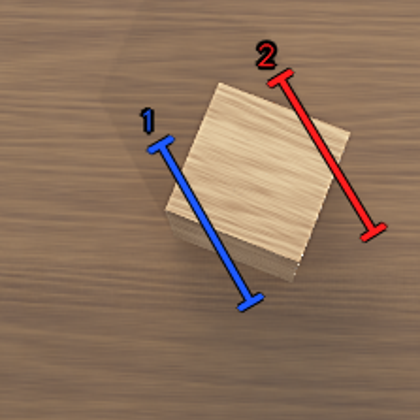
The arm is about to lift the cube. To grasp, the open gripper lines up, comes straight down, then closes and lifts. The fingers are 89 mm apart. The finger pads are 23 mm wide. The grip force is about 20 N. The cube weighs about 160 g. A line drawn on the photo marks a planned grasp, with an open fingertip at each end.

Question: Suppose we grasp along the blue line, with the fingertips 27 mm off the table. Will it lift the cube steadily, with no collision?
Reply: No
